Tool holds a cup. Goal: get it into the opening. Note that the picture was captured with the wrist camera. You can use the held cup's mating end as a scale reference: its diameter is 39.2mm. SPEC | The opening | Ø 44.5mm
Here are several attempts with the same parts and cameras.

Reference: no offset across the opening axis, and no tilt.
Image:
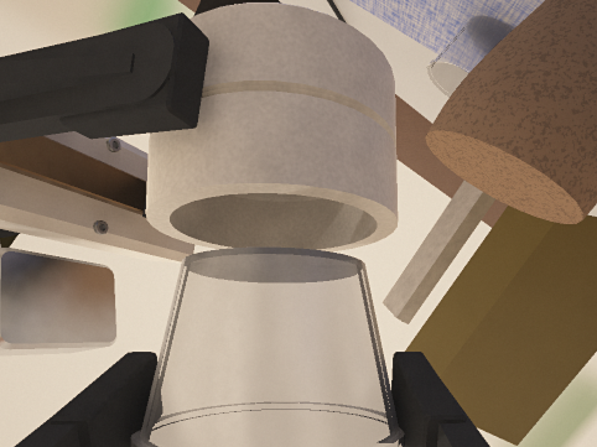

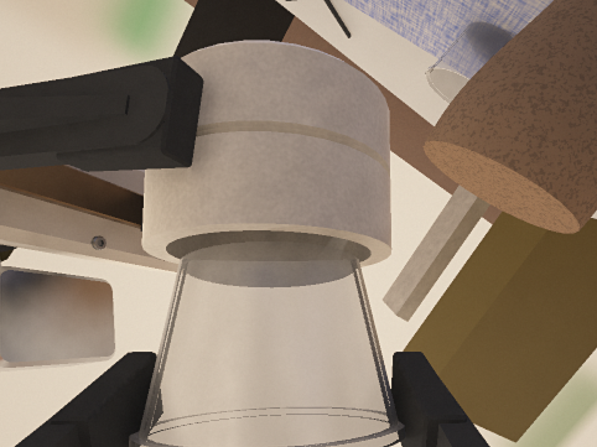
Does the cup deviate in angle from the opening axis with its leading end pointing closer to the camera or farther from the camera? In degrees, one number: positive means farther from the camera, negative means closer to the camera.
4
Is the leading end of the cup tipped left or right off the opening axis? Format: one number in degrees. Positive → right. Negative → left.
-1
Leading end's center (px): [272, 267]
